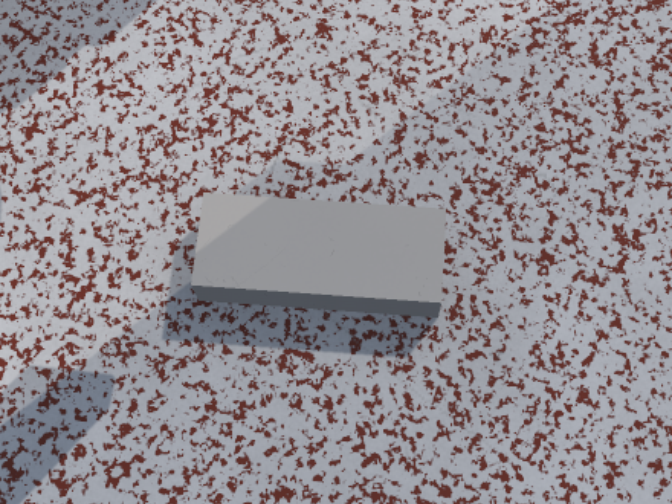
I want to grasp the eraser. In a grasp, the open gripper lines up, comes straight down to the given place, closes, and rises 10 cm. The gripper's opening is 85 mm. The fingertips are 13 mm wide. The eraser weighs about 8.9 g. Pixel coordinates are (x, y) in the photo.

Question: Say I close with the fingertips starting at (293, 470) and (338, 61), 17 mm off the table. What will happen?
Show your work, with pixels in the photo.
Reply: Way in: clear.
Between the pads: nothing. They close 6 mm short of it.
Answer: The fingers miss it, and close on air.
